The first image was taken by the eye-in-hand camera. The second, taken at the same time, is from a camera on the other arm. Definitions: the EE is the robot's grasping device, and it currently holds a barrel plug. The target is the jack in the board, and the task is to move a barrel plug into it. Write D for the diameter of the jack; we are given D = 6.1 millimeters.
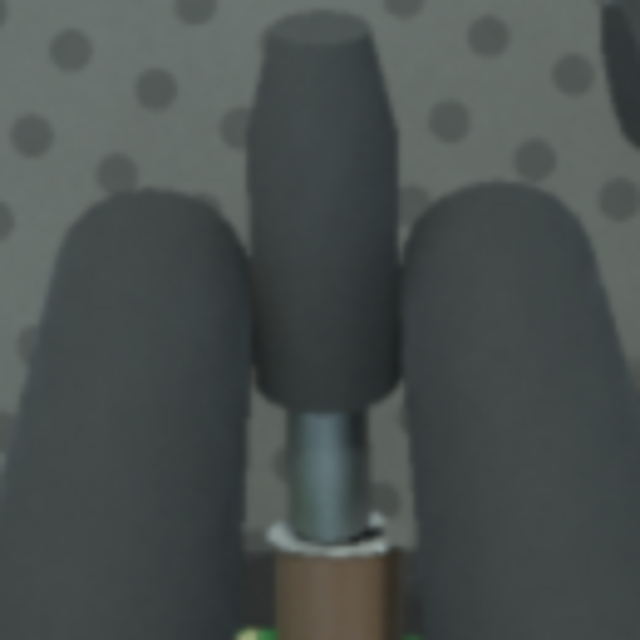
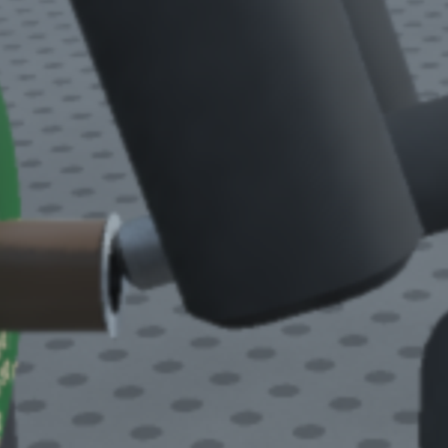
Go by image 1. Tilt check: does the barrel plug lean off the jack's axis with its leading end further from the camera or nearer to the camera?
Further
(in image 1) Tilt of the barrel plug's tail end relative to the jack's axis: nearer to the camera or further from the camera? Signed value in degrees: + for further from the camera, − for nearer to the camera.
-16
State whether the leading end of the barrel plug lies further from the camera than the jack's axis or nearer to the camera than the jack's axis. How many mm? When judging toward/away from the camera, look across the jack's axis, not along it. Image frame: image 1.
1.1 mm nearer
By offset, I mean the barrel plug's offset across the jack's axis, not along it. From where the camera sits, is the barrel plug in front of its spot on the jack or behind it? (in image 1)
in front
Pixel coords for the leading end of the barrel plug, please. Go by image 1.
(329, 527)
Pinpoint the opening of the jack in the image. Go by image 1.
(339, 533)
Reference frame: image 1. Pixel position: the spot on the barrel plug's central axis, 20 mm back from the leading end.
(324, 248)
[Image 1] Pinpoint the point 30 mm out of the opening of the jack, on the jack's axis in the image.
(334, 80)
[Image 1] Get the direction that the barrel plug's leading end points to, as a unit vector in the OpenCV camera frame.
[0.02, 0.97, 0.25]
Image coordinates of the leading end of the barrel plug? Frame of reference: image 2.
(123, 259)
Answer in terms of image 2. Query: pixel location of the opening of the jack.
(114, 275)
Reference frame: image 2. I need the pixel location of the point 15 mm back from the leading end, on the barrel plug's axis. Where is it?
(309, 203)
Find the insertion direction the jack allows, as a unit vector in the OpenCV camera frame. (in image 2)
[-0.99, 0.03, 0.16]
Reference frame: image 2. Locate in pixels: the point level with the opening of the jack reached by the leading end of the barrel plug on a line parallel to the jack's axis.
(114, 259)
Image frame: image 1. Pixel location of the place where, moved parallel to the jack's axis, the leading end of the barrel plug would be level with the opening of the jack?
(330, 538)
